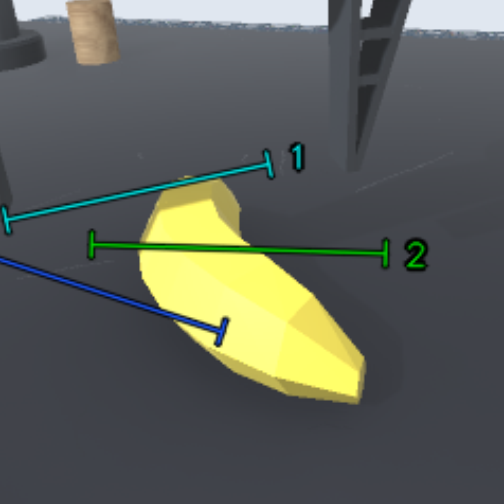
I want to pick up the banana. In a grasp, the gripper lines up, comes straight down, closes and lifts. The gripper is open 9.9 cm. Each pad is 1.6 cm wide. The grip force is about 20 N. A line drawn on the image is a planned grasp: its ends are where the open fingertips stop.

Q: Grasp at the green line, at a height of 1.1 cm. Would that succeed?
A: Yes
